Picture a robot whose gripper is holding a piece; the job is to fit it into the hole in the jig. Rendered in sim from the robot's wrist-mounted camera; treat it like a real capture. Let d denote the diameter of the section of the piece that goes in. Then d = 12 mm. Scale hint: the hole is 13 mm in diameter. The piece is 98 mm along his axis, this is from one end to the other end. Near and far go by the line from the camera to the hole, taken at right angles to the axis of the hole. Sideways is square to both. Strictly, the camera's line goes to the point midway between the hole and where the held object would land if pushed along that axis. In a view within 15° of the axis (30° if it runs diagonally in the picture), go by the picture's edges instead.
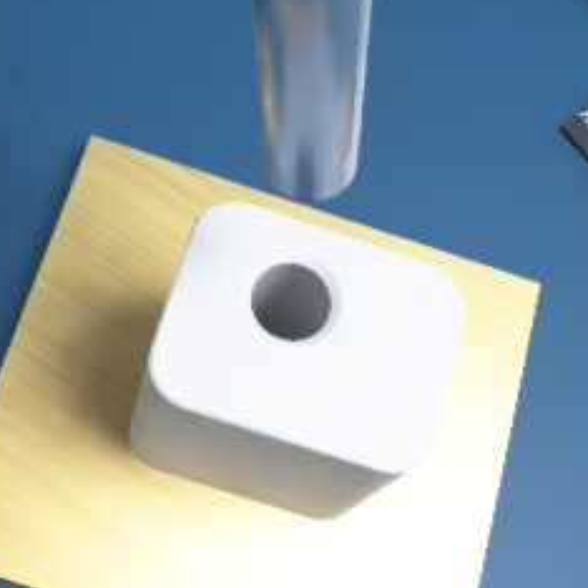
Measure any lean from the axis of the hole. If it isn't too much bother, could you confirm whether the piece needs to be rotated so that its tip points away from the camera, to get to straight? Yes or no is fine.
No
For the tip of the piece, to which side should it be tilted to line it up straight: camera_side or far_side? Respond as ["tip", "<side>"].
["tip", "camera_side"]
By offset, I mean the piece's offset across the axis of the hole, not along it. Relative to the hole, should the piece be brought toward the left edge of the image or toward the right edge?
It should be brought toward the right edge.
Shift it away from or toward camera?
Toward
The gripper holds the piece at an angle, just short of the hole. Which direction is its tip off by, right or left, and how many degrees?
Right, 10 degrees
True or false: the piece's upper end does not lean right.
true
